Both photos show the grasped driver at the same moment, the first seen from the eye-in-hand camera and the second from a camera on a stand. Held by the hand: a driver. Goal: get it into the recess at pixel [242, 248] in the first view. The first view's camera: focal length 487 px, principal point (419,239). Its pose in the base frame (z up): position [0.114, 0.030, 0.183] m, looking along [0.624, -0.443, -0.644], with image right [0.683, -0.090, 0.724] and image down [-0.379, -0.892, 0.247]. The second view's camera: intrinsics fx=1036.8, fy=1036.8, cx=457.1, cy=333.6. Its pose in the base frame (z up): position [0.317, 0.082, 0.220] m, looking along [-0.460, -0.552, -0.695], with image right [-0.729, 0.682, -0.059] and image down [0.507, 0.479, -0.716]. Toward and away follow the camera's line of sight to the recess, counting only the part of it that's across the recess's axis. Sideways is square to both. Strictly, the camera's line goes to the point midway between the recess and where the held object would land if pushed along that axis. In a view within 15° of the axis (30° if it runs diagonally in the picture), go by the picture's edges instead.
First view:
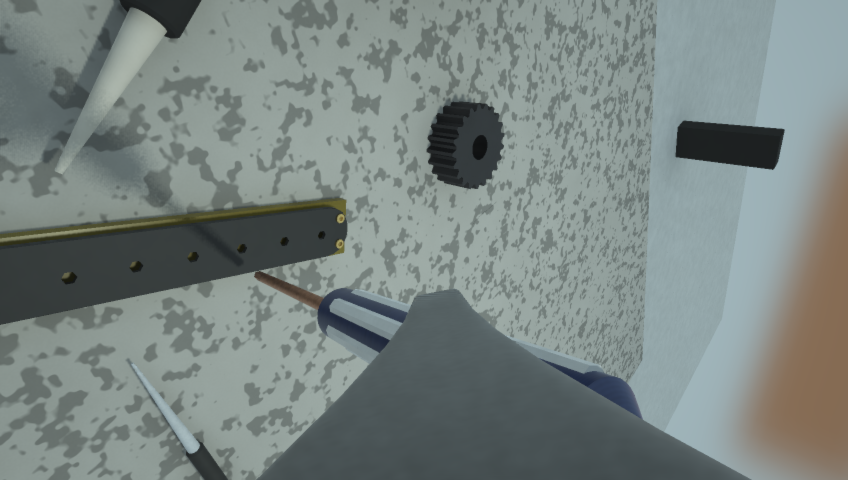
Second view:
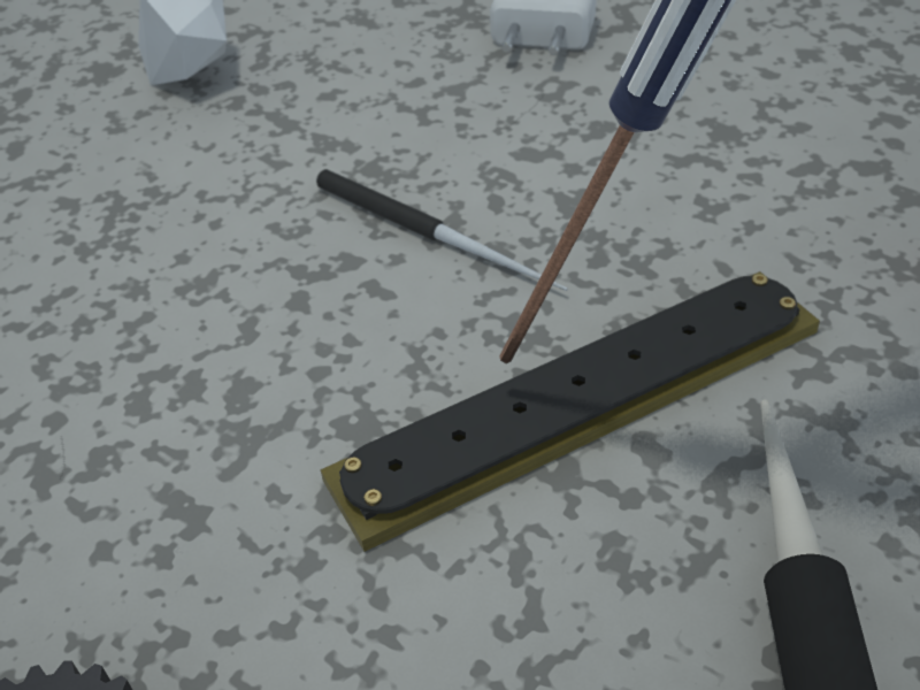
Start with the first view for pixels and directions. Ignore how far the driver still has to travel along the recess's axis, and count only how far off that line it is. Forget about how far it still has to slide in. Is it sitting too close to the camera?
No

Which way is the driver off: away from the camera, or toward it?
away

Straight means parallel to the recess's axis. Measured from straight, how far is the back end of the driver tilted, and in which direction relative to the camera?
21°, toward the camera

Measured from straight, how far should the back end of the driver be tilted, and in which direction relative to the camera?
21°, away from the camera
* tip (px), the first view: (258,275)
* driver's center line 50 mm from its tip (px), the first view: (297,293)
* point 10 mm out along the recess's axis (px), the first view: (255,255)
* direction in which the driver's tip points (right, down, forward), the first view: [-0.51, -0.04, 0.86]
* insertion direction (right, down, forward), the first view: [-0.72, -0.25, 0.64]
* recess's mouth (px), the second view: (519,407)
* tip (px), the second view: (504,359)
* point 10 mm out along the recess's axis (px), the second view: (519,382)
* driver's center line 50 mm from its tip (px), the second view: (574,228)
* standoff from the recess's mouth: 12.5 mm
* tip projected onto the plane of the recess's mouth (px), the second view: (506,390)
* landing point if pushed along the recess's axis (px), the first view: (242,266)

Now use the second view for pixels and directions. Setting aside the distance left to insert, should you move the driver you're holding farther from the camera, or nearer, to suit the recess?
Nearer

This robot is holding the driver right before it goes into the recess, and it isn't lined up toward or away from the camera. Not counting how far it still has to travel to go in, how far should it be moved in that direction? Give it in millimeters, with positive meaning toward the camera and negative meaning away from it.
+6.3 mm

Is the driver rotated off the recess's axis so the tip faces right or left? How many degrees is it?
left, 20°

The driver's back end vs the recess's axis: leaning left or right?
right
